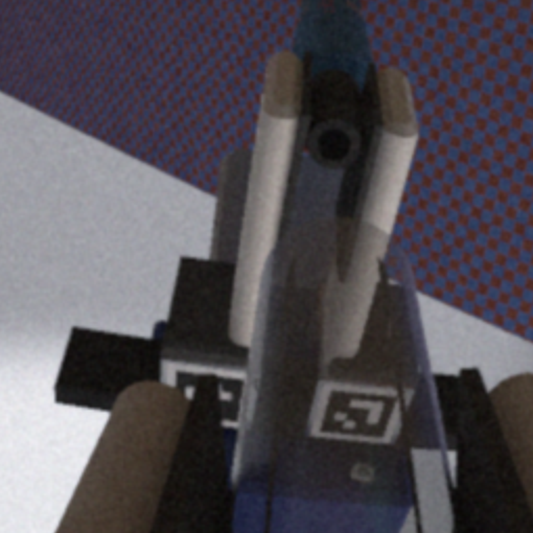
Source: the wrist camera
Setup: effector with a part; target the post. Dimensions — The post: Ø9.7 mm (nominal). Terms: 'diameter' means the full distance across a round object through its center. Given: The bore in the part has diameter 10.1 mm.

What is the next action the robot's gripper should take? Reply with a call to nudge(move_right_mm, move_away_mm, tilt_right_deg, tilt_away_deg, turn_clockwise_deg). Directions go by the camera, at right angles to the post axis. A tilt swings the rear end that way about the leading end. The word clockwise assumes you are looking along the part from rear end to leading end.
nudge(0.0, -0.1, 0, 0, 0)
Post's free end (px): x=333, y=144
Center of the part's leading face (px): x=337, y=285
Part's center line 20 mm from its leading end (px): x=340, y=410
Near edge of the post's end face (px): x=333, y=119
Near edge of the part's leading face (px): x=335, y=215
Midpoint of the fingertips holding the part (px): x=342, y=504
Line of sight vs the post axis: 20°
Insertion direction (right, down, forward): [-0.03, -0.36, 0.93]
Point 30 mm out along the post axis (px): x=335, y=237
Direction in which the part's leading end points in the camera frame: [-0.03, -0.36, 0.93]
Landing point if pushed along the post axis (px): x=333, y=145
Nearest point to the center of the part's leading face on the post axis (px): x=337, y=284
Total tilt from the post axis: 0°
